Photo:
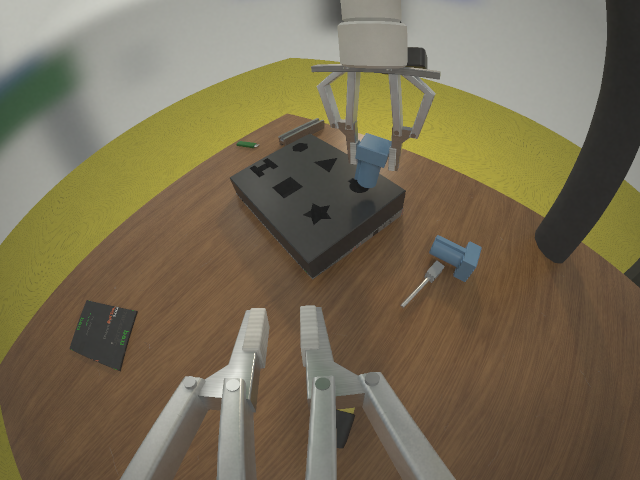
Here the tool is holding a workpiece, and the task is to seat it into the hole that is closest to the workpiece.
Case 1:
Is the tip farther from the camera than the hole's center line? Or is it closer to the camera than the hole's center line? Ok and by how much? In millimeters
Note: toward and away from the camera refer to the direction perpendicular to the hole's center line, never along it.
7.0 mm closer

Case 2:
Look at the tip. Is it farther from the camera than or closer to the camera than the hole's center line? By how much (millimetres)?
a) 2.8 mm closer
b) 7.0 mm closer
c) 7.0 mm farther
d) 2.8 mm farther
b

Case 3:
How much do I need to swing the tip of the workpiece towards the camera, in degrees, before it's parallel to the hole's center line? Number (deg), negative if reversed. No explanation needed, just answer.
-1

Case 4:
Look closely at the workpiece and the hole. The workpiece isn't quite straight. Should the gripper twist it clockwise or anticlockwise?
clockwise

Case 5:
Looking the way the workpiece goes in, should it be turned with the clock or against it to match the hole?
With it

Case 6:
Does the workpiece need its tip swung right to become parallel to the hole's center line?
Yes

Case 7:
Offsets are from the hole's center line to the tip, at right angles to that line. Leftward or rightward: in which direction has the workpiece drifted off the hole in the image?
Rightward

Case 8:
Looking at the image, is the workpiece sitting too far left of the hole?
No
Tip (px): x=366, y=182
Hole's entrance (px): x=359, y=185
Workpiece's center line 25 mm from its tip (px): x=371, y=164
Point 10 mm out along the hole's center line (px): x=359, y=178
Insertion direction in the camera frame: [0.11, 0.59, 0.80]
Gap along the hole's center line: 11.1 mm
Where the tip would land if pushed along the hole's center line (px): x=366, y=190
